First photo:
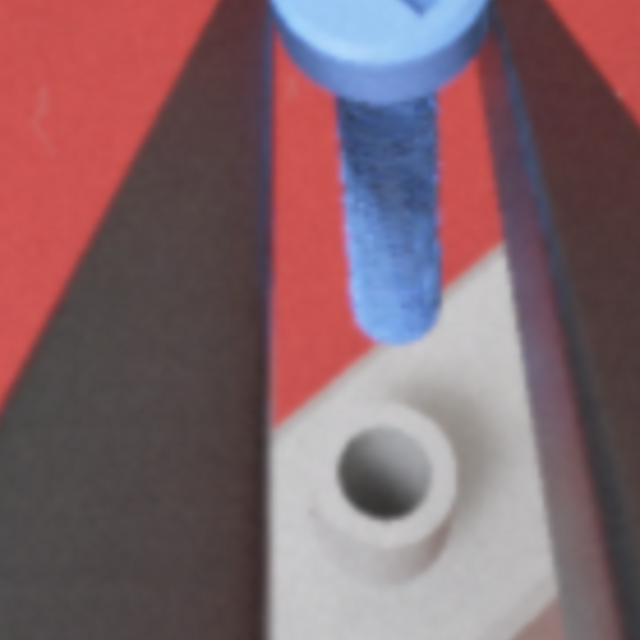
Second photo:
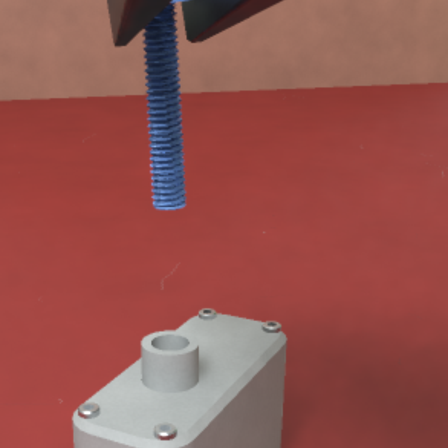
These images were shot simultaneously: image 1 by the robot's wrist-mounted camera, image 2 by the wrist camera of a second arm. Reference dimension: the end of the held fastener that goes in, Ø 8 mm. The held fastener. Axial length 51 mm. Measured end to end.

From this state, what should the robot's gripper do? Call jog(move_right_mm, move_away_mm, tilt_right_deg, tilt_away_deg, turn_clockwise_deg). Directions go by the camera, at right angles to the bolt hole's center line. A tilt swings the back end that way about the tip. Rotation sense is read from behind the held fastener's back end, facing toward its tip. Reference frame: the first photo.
jog(-0.1, -0.4, 3, 1, 0)
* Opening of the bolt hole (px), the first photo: (384, 473)
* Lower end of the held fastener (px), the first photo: (397, 304)
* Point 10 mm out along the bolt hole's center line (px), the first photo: (387, 430)
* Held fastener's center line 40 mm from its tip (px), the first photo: (383, 49)
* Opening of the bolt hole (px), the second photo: (170, 342)
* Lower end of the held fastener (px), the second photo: (169, 205)
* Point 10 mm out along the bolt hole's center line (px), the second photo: (170, 305)
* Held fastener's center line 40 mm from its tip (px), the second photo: (159, 25)
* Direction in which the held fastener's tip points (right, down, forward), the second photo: [0.06, 0.91, 0.42]
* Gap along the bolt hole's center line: 35.0 mm
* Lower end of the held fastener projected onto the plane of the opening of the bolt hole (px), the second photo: (170, 341)
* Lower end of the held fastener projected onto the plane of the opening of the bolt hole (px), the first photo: (386, 469)
